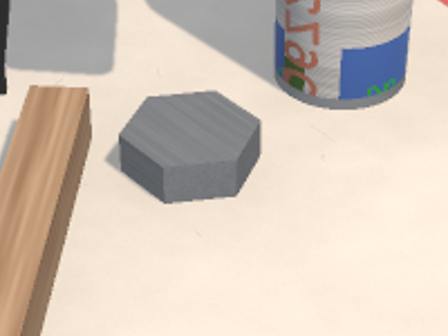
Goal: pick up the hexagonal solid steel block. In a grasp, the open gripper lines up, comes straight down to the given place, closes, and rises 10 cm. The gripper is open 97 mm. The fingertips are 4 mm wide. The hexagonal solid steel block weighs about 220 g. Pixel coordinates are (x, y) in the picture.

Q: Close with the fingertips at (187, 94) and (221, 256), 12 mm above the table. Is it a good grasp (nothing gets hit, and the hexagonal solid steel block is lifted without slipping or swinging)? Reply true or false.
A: true
